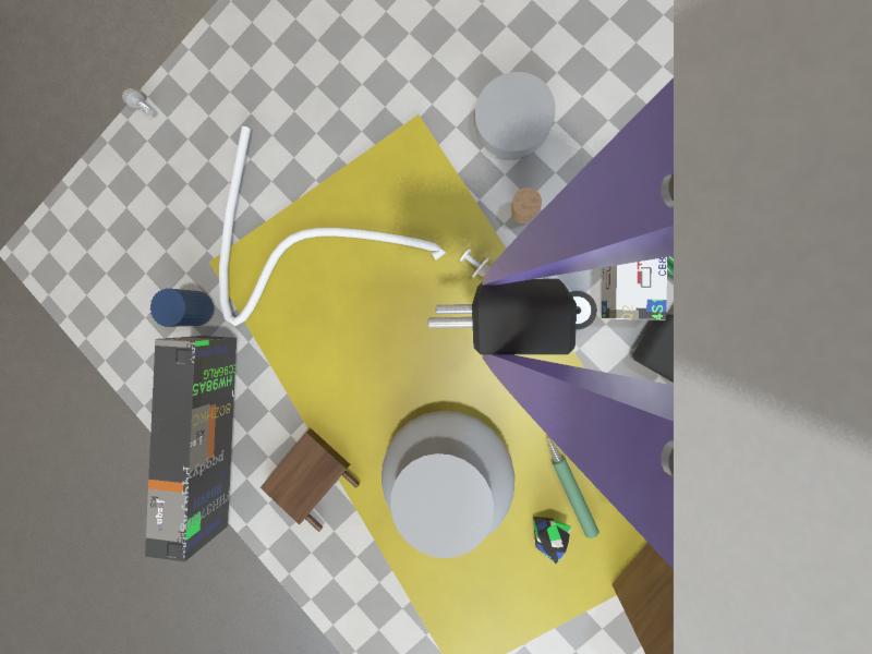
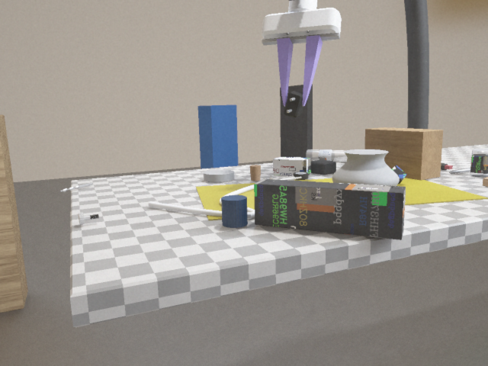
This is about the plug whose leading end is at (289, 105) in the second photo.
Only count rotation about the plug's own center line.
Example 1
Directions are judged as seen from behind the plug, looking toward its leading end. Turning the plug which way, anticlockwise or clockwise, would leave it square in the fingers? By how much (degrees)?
clockwise, 18°

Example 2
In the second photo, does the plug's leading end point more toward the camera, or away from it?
toward

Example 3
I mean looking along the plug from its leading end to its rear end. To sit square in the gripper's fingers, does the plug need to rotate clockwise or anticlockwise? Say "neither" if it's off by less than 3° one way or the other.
anticlockwise
